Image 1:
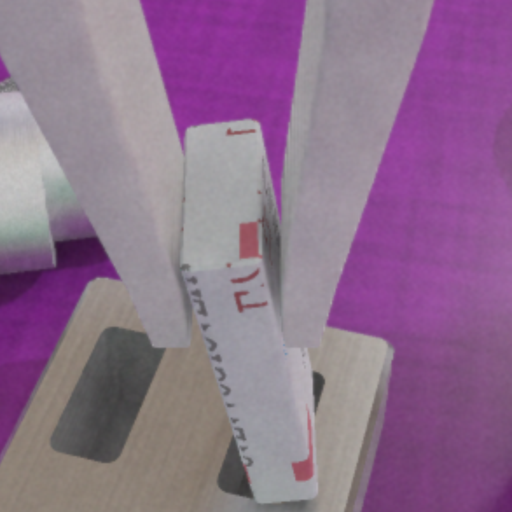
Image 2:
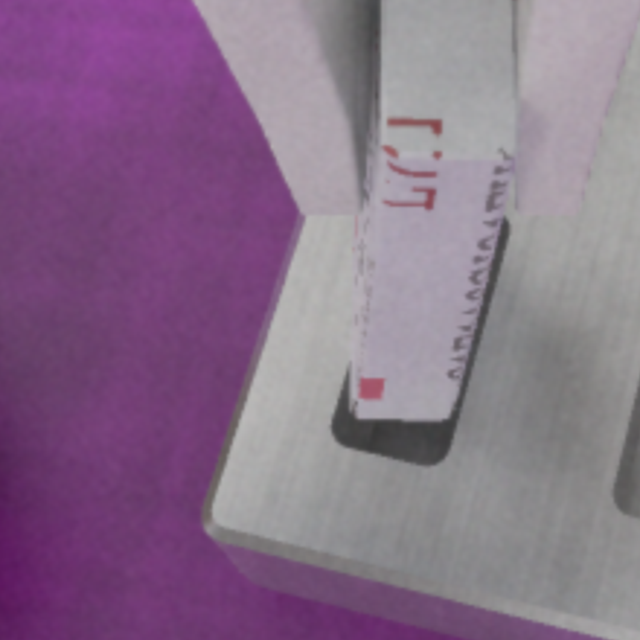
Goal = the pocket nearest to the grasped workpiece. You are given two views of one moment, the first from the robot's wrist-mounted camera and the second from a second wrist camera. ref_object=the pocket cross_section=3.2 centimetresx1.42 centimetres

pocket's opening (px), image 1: [272, 429]
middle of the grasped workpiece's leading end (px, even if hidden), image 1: [284, 433]
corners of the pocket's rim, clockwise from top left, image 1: [259, 358], [327, 374], [287, 507], [213, 489]
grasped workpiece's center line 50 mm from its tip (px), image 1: [241, 266]
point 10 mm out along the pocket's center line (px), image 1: [274, 398]
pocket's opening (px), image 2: [422, 325]
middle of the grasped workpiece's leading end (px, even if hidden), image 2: [402, 298]
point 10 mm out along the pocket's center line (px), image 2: [413, 297]
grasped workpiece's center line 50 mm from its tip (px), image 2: [434, 99]
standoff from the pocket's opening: 2.4 mm
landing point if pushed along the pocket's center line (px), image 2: [404, 305]
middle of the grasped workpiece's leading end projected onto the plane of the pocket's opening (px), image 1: [284, 440]
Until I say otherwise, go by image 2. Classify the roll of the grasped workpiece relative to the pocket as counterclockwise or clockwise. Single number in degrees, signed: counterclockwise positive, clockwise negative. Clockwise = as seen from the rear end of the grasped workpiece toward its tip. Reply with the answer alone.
16.2
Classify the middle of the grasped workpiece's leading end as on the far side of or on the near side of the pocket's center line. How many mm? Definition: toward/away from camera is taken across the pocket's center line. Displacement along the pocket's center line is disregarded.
far side, 3.1 mm
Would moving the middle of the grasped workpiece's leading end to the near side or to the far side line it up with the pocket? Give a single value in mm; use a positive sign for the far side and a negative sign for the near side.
-3.1
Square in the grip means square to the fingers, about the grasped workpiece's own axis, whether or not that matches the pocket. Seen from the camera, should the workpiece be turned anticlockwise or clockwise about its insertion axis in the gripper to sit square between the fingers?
Clockwise
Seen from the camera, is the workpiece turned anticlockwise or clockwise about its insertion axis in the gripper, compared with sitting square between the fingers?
Anticlockwise
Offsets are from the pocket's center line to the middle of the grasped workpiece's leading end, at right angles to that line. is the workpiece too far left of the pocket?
yes
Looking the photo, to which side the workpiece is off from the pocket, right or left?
Left
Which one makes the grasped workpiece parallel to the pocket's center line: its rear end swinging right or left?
left
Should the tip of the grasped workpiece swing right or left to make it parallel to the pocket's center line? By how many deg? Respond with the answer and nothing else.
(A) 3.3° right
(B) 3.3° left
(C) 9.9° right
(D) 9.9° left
C
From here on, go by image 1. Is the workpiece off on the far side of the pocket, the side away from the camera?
No
